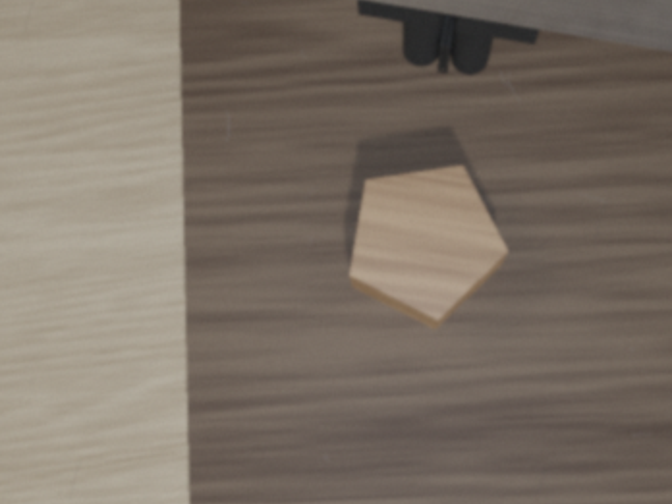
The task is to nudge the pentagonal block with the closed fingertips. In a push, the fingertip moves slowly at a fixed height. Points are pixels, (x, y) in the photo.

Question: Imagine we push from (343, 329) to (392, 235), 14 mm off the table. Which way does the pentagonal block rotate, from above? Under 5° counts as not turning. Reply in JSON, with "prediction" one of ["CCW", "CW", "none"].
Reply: {"prediction": "CW"}

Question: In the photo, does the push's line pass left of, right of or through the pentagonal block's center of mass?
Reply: Left of it

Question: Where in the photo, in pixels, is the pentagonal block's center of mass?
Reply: (424, 245)
